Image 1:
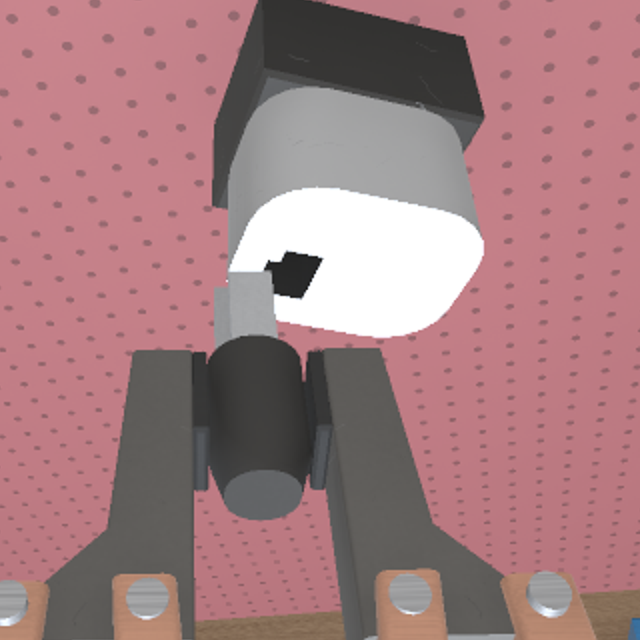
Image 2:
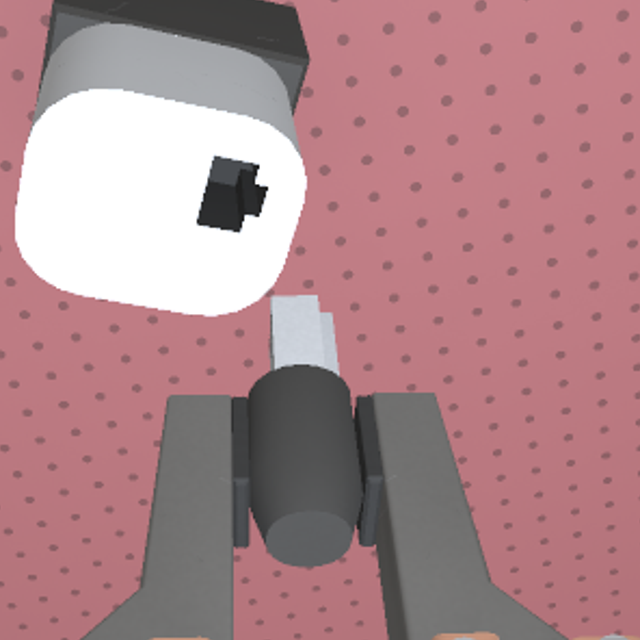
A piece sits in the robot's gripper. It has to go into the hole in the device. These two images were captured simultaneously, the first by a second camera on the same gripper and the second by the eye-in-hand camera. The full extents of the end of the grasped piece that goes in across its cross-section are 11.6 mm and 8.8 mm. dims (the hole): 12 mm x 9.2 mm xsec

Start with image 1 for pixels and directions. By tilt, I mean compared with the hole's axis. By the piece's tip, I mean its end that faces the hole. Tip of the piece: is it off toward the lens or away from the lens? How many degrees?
Away from the lens, 7°

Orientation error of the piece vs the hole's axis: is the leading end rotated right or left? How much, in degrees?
Left, 3°

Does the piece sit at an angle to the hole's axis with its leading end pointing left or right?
Left

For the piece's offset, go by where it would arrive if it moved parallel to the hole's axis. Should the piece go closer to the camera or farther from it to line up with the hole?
Farther

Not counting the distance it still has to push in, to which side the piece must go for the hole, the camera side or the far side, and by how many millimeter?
To the far side, 13.4 mm.

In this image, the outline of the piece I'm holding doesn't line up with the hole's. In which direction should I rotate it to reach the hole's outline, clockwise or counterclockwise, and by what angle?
Clockwise, 14°.

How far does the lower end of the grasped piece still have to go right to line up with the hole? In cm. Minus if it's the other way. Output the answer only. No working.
+0.77

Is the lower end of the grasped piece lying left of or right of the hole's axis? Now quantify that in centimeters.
Left, 0.77 cm
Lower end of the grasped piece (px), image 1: x=248, y=297
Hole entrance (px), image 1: x=294, y=275
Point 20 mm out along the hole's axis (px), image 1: x=298, y=368
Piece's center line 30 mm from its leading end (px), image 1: x=259, y=451
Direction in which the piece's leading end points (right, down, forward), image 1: [-0.02, -0.65, 0.76]
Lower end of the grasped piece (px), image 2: x=292, y=324
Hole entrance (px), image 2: x=227, y=195
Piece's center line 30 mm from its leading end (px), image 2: x=305, y=491
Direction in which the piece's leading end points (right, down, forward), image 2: [-0.02, -0.65, 0.76]
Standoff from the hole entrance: 1.57 cm
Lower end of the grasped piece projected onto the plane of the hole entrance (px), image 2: x=283, y=265
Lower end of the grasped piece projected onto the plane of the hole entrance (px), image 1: x=247, y=225

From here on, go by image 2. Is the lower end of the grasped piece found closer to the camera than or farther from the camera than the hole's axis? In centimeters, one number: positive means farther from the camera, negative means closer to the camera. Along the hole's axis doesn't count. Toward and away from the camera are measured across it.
+1.37

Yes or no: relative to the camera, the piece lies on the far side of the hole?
Yes
